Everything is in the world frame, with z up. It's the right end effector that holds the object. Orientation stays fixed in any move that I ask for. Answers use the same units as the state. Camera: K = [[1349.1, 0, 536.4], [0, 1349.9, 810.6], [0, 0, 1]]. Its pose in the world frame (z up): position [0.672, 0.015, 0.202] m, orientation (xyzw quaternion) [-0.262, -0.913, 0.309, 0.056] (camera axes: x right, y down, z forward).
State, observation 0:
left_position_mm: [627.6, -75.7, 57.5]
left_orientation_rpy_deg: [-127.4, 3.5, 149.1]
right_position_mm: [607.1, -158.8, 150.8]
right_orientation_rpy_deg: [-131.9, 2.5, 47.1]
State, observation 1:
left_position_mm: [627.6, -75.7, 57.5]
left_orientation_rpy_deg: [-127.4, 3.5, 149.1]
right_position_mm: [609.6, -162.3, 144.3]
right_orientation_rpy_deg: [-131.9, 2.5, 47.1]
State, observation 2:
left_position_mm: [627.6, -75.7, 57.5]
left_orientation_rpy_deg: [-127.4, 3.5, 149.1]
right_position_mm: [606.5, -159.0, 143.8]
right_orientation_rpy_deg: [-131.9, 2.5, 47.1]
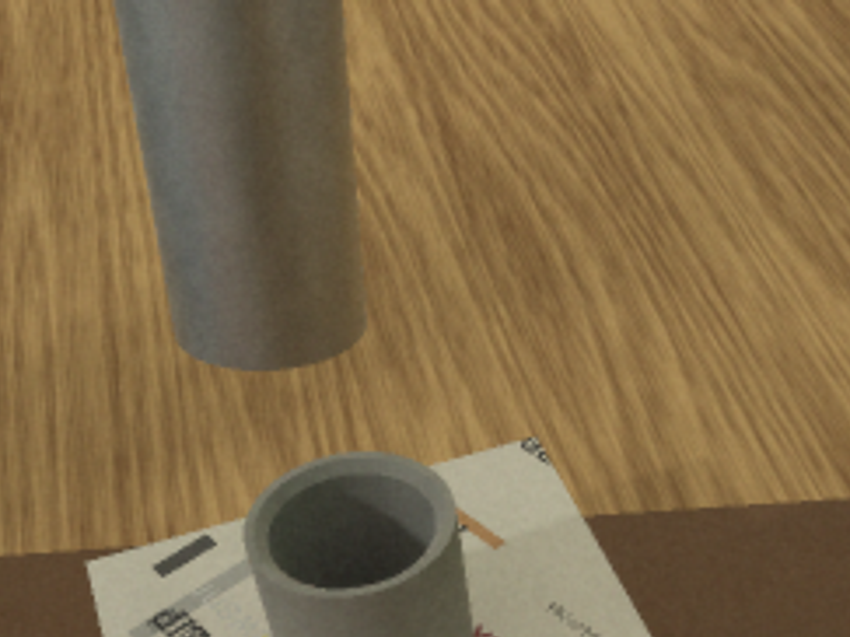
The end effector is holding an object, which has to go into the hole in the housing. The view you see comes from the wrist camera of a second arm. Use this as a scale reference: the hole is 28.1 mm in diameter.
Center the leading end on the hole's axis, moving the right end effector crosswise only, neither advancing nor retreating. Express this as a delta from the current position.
[-4.0, 3.4, 0.0]
